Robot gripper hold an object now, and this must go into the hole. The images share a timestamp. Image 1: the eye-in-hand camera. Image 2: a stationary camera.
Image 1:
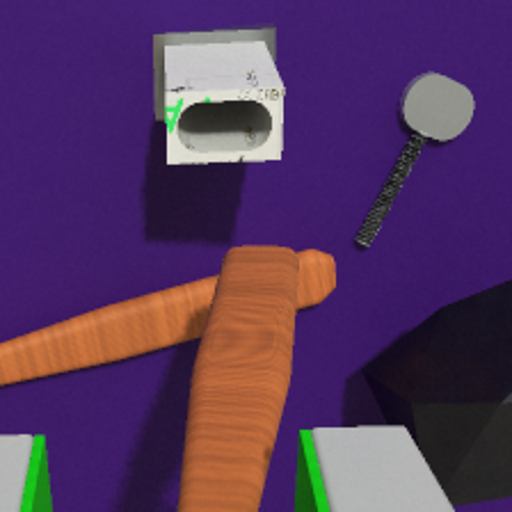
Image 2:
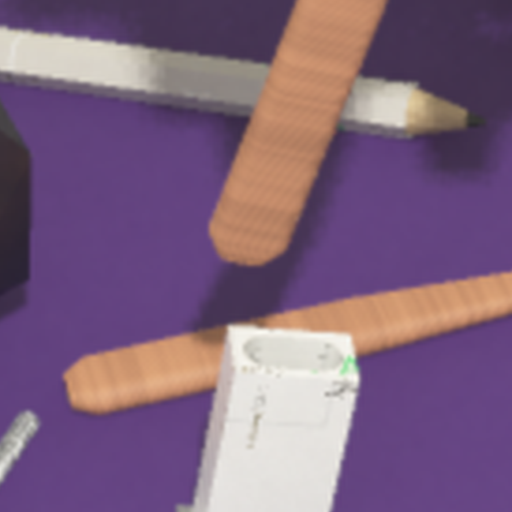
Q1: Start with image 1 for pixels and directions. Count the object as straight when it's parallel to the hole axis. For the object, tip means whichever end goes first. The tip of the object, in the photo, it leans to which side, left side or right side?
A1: right
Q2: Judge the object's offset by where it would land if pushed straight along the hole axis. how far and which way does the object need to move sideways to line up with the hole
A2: 1.6 mm left
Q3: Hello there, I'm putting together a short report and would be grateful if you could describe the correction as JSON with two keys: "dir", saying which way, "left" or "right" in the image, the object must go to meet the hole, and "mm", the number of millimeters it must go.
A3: {"dir": "left", "mm": 1.6}
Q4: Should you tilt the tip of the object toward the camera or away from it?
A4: toward
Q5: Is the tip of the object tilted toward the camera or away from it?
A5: away
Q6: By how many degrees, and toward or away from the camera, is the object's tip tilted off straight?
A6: 5 degrees, away from the camera.
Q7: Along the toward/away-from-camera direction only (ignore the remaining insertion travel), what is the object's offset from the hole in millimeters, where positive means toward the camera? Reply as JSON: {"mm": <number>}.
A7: {"mm": -22.6}
